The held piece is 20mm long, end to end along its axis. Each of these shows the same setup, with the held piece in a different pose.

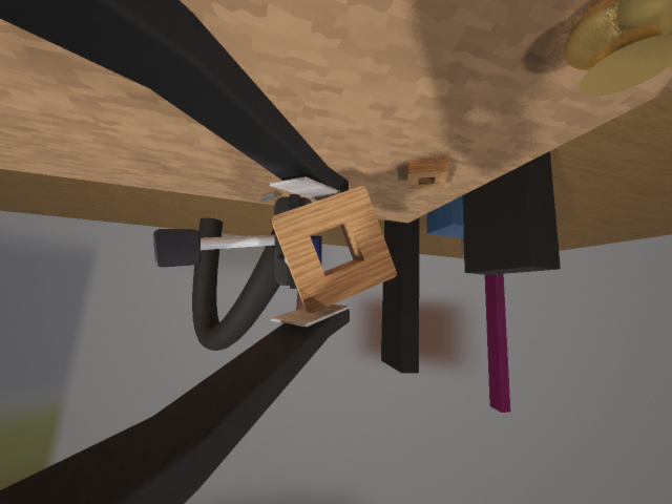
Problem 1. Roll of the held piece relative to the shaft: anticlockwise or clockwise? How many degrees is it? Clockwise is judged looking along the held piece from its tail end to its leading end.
20 degrees anticlockwise
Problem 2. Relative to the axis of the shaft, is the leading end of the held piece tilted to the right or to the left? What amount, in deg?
0 degrees
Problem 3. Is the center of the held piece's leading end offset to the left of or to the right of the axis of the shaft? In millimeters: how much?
10 mm right
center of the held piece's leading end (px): (329, 249)
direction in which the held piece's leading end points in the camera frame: [-0.22, 0.02, 0.98]

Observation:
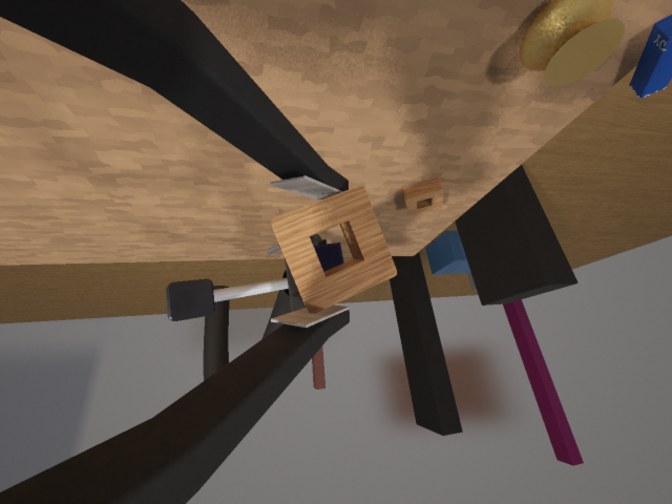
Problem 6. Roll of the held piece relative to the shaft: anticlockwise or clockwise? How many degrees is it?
16 degrees anticlockwise
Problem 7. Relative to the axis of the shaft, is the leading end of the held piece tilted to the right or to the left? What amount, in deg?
2 degrees left
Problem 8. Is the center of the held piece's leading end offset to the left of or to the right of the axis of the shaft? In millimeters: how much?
2 mm left
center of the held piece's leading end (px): (329, 248)
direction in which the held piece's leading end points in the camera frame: [-0.22, 0.00, 0.98]

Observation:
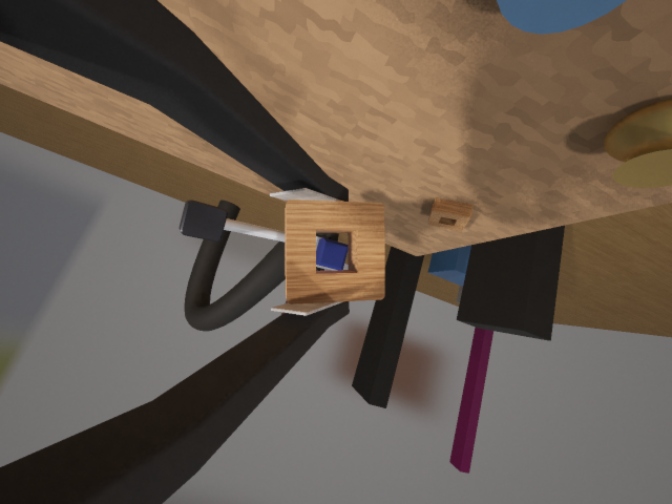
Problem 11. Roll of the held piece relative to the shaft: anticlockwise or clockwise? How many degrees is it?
15 degrees anticlockwise
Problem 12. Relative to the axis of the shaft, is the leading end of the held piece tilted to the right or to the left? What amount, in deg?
0 degrees
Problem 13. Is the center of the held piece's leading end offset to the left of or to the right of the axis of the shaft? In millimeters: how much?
8 mm left
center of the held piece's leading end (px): (329, 251)
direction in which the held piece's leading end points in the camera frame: [-0.22, 0.00, 0.98]

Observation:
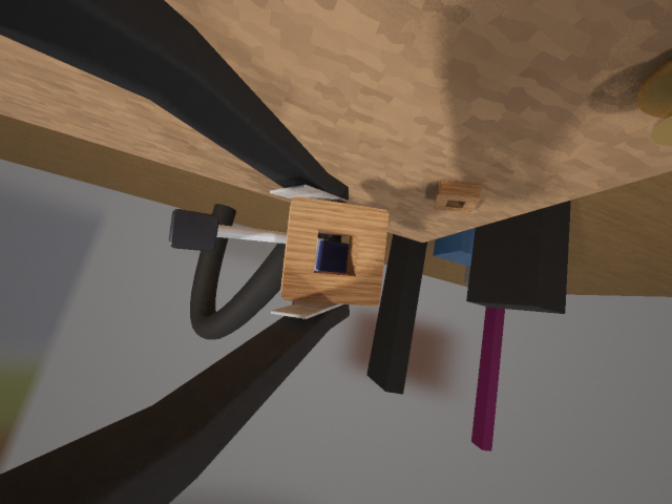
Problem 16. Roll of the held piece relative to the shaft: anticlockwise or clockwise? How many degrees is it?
3 degrees anticlockwise
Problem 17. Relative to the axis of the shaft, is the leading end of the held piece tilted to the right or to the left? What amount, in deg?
1 degree left
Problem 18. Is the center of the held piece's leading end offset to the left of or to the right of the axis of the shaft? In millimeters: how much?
6 mm left
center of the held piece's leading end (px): (329, 252)
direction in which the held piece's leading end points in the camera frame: [-0.22, 0.00, 0.98]

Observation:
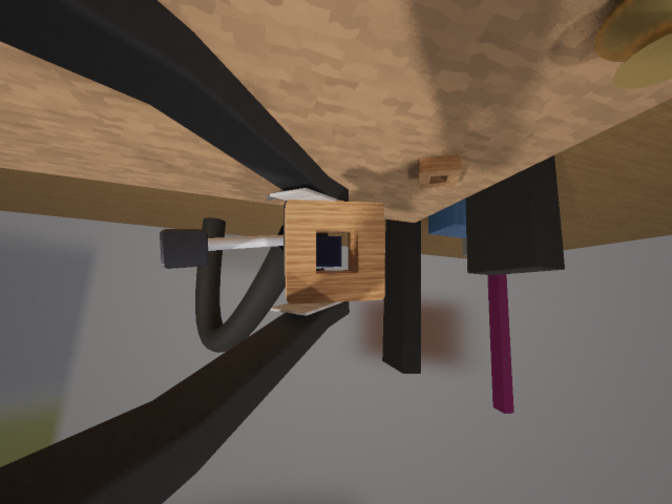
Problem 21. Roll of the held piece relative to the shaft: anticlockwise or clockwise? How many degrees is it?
0 degrees
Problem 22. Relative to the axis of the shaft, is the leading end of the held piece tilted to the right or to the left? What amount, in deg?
0 degrees
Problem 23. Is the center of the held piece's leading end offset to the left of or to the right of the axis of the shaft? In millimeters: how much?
0 mm
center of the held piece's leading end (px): (329, 251)
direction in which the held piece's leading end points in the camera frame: [-0.22, 0.00, 0.98]

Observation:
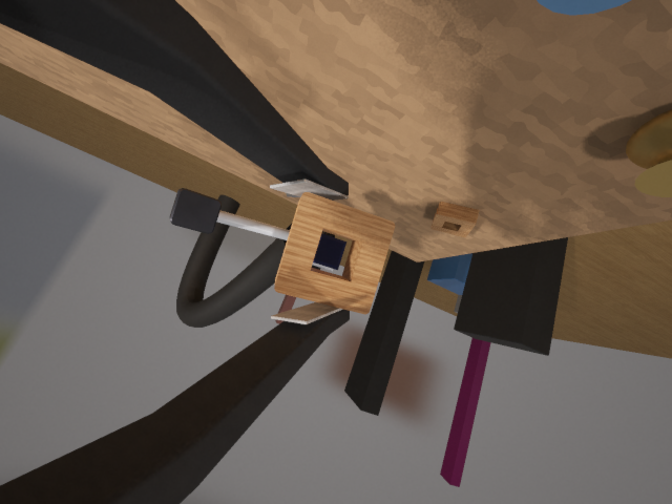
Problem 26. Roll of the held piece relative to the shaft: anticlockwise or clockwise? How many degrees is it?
2 degrees anticlockwise
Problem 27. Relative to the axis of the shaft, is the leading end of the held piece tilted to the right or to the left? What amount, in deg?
0 degrees
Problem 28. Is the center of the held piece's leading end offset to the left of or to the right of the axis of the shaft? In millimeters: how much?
2 mm left
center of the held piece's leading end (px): (329, 253)
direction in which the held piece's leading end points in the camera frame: [-0.21, -0.06, 0.98]
